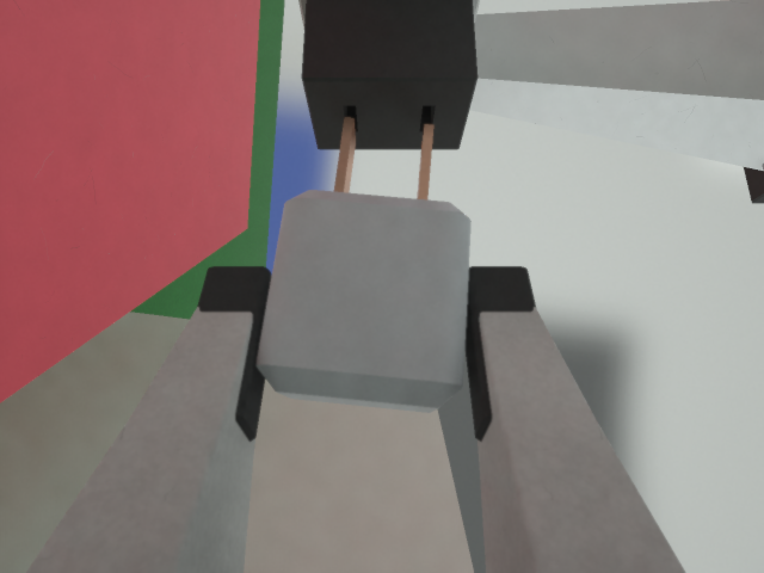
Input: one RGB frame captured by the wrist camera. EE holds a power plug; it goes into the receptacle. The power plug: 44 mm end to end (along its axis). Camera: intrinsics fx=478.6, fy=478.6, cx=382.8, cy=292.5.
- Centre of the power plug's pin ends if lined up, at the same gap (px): (389, 131)
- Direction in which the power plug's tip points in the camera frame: [0.10, -0.95, 0.29]
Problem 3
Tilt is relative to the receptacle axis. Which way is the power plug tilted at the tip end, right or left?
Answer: Right
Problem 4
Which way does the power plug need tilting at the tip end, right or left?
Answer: Left
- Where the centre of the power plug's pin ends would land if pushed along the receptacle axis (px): (389, 118)
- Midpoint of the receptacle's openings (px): (389, 119)
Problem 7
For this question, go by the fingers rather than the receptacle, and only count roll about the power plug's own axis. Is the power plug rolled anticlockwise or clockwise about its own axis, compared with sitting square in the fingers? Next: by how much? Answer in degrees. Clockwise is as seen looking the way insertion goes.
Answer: 0°
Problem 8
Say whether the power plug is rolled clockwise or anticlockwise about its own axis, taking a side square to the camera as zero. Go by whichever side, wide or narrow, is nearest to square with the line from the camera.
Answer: Anticlockwise
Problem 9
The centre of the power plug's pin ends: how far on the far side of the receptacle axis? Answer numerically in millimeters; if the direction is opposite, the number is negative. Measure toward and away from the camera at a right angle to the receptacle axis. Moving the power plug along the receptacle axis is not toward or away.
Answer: -0.1
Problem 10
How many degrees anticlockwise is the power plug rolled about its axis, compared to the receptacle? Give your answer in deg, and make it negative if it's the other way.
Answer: 0
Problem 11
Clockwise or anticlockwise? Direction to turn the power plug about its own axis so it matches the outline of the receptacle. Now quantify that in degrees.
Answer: 0°
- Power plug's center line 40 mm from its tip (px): (361, 375)
